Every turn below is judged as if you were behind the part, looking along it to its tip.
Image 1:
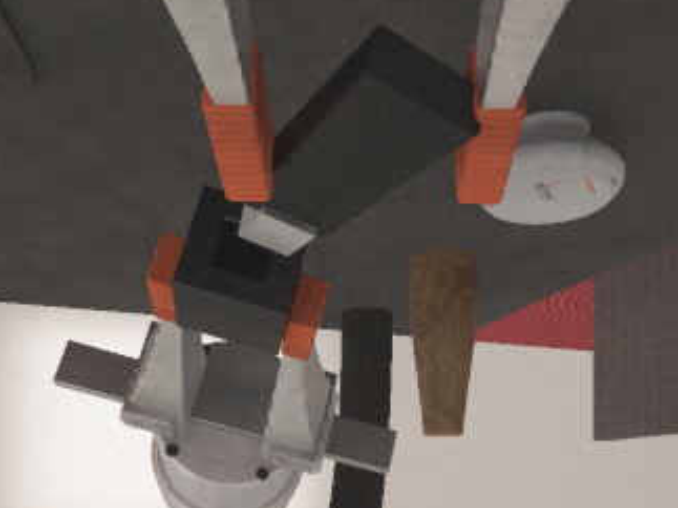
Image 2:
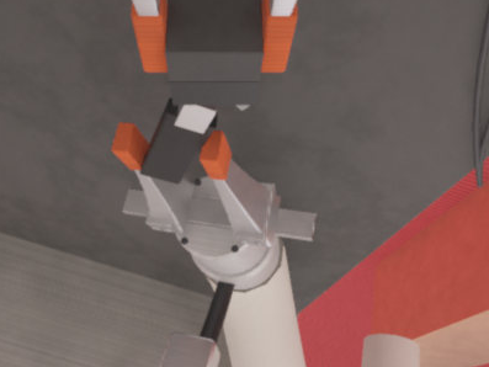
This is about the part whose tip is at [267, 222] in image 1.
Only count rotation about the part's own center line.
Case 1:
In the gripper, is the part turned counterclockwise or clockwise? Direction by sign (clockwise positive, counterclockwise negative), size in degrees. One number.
10.6

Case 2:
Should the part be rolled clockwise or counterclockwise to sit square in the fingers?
Counterclockwise

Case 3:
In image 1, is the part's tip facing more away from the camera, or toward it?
Away
